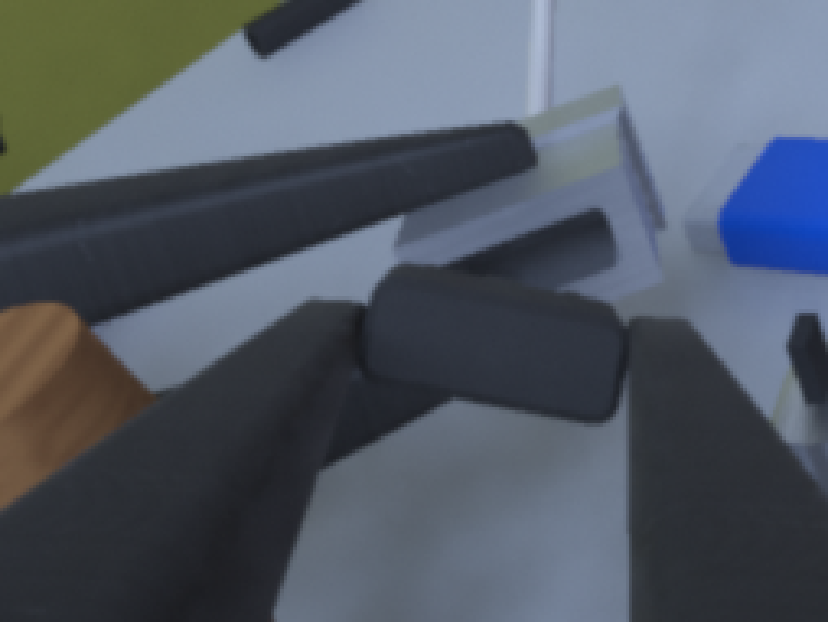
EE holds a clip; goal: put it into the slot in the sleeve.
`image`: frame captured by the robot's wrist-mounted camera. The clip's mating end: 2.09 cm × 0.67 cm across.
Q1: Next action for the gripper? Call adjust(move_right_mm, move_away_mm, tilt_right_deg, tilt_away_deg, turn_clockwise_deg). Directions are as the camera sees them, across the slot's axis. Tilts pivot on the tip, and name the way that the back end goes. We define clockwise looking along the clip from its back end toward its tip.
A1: adjust(3.2, -2.9, -1, 14, -32)
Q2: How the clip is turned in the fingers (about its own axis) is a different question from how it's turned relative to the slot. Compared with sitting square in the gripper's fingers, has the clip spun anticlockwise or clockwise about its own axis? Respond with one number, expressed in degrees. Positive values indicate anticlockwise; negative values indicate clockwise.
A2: -8
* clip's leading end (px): [496, 307]
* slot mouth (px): [528, 265]
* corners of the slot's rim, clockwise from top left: [432, 267], [602, 204], [624, 263], [454, 327]
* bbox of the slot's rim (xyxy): [432, 204, 624, 327]
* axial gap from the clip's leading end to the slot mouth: 7 mm
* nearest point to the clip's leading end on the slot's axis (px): [527, 285]
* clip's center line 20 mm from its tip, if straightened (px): [488, 376]
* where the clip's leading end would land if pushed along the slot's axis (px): [499, 286]
